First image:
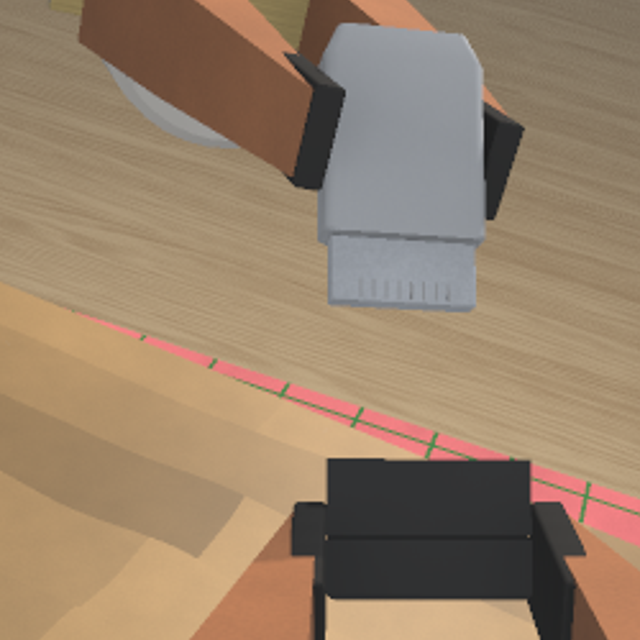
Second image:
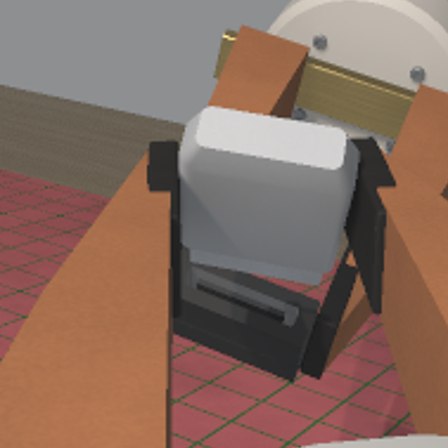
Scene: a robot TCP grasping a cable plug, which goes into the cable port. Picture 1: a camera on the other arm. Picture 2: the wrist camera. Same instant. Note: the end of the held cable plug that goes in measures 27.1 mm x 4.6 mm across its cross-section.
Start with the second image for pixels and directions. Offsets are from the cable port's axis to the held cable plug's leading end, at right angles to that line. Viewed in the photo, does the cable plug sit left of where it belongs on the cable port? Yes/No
No

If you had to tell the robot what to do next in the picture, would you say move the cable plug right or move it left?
I'd say move it left.

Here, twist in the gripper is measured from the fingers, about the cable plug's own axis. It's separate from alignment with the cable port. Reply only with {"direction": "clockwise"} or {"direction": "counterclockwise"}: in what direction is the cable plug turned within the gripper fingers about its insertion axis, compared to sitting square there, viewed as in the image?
{"direction": "clockwise"}

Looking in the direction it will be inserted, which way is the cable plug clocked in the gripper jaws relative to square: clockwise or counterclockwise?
Clockwise

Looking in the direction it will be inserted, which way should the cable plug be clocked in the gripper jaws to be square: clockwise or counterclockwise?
Counterclockwise

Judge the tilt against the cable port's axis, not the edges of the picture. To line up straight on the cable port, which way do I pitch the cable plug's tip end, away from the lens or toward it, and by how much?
Toward the lens, 2°

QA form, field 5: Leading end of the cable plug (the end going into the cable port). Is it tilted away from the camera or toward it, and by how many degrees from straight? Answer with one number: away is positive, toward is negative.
2°

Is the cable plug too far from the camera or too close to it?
Too close to the camera, by 6.1 mm.

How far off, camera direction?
6.1 mm too close to the camera.

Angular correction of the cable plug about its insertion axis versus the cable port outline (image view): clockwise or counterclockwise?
clockwise

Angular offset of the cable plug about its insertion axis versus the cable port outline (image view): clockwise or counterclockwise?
counterclockwise

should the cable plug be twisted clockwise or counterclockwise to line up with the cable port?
clockwise
